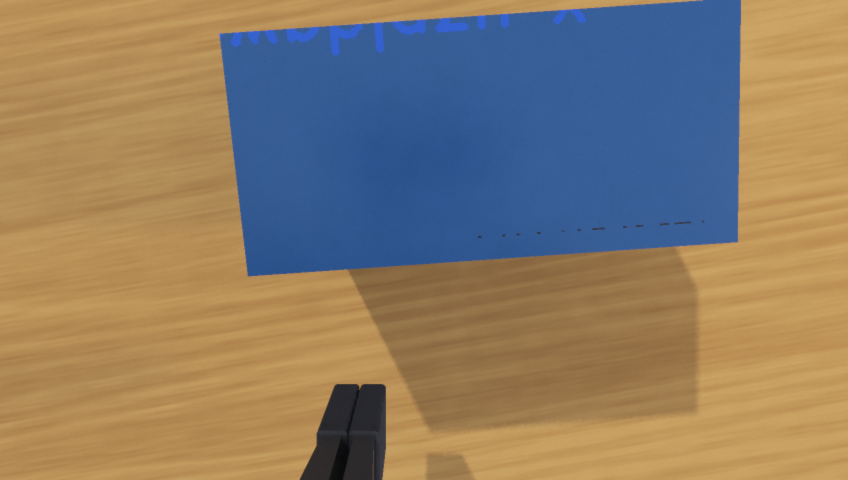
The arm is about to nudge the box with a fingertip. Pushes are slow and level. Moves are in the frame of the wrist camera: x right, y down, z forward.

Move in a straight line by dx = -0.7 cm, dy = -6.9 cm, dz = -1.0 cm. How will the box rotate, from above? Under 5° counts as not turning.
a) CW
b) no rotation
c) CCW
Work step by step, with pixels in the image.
The push goes from (360, 417) to (321, 117).
In the image, it goes mostly up.
The center of mass is at (466, 147). Projected to the push's height, it's at (471, 146).
The push's line passes left of the center of mass.
Pushing up, left of the center of mass, turns it clockwise.
Answer: a
